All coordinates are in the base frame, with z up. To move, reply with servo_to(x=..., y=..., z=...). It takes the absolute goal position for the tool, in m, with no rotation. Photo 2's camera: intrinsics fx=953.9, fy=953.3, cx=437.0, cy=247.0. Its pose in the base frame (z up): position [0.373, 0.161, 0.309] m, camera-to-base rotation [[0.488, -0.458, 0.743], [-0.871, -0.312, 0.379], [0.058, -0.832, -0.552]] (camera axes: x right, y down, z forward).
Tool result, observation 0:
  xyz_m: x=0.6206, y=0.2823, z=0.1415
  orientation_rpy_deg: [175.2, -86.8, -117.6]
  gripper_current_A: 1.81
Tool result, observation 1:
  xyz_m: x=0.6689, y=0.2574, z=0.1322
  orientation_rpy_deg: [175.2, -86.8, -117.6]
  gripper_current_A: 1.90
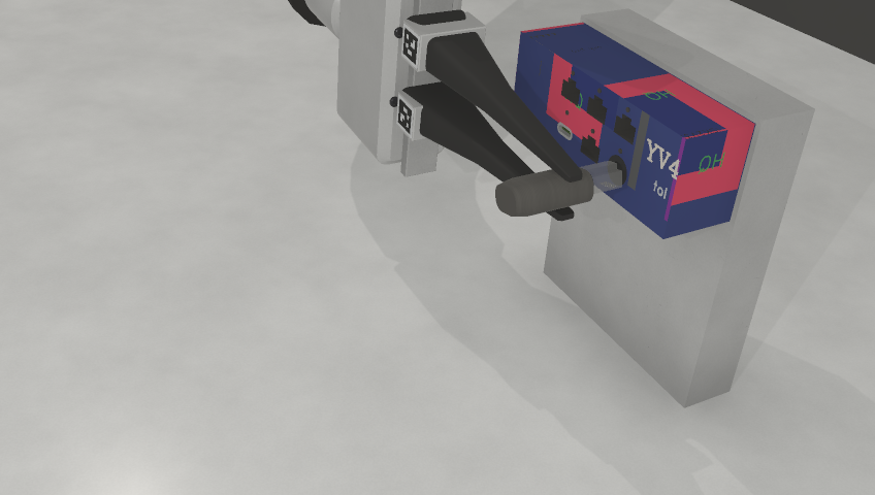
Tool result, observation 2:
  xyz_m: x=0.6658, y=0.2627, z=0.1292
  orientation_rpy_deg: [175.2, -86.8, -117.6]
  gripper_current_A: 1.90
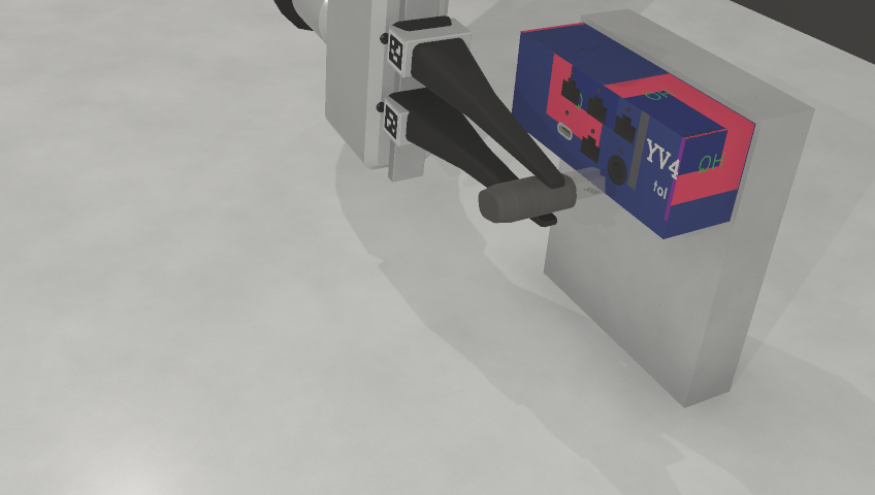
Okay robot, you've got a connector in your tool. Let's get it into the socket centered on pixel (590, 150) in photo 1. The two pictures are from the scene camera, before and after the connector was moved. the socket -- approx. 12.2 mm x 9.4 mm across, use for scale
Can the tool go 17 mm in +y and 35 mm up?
servo_to(x=0.6658, y=0.2797, z=0.1642)
